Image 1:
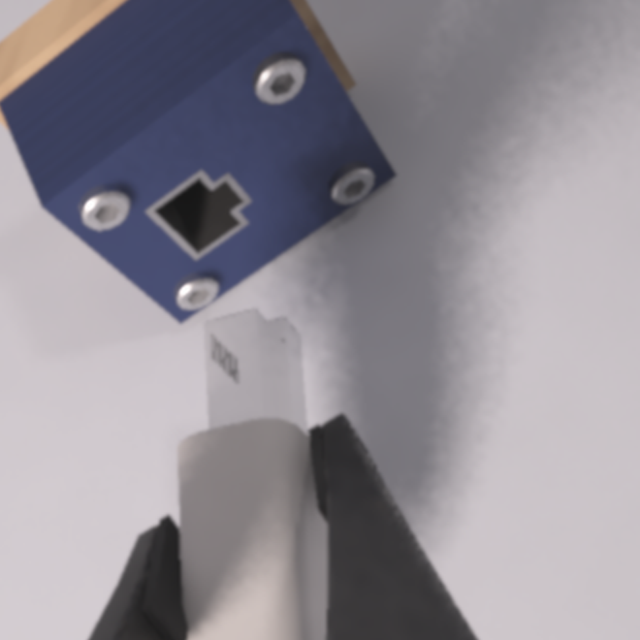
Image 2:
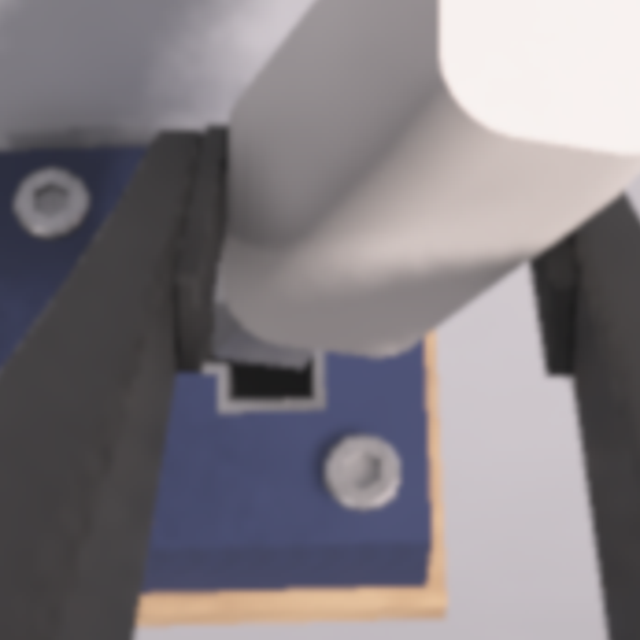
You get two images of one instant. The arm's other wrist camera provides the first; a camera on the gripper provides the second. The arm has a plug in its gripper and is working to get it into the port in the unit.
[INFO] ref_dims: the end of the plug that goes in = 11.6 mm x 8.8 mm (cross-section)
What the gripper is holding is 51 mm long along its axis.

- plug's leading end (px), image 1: (249, 335)
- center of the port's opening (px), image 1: (198, 217)
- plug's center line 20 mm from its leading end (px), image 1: (259, 493)
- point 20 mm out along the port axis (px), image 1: (257, 334)
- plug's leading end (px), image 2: (258, 286)
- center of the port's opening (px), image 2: (270, 330)
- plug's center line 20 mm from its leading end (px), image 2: (353, 193)
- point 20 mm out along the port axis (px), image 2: (258, 244)
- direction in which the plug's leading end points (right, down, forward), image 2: [-0.33, 0.29, 0.90]
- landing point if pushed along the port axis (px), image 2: (271, 377)
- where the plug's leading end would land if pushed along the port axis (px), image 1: (183, 202)
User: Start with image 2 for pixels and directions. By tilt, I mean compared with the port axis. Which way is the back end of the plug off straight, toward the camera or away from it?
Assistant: Toward the camera, by 4°.
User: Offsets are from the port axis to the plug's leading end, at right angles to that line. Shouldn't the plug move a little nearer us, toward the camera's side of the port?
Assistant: No
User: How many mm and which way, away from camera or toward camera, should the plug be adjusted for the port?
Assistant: 4 mm away from the camera.
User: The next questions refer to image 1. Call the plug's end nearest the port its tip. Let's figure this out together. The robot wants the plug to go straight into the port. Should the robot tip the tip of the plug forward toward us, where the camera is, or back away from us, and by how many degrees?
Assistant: Back away from us, 2 degrees.
